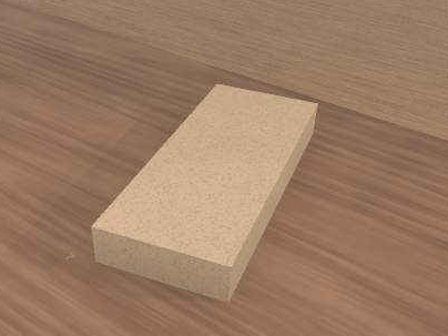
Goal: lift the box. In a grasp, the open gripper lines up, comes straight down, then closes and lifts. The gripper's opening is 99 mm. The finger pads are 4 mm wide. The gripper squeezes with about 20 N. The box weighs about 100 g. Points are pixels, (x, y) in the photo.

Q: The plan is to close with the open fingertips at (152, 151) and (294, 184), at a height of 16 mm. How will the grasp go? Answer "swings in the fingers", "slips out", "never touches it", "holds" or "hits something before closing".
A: holds
